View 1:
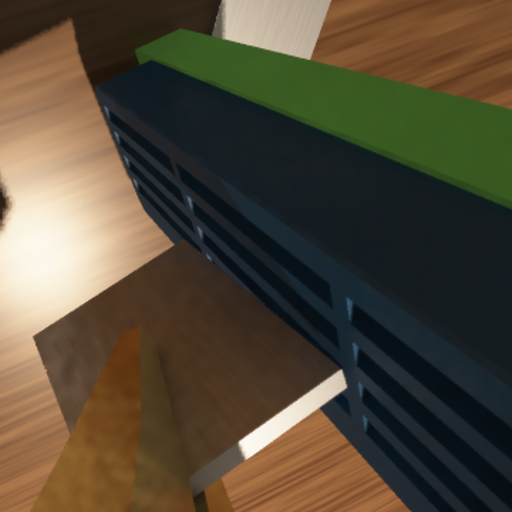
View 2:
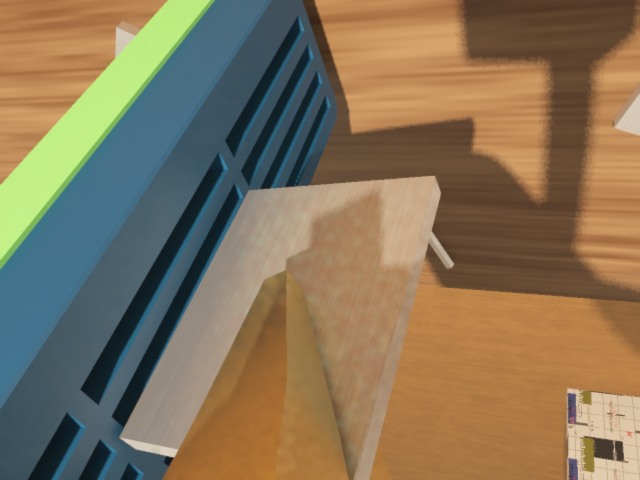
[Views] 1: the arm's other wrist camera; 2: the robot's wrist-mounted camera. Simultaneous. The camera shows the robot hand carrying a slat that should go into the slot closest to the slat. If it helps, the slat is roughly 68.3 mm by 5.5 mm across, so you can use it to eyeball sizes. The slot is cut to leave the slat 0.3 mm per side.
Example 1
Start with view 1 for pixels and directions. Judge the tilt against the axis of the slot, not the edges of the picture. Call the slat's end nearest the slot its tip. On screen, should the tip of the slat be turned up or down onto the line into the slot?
down

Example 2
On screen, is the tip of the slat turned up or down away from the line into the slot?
up

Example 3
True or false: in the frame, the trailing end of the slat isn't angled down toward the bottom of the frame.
False

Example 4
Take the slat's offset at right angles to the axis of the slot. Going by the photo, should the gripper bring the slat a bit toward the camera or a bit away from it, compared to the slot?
A bit away from the camera, 3.2 mm.

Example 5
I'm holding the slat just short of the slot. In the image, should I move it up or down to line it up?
up
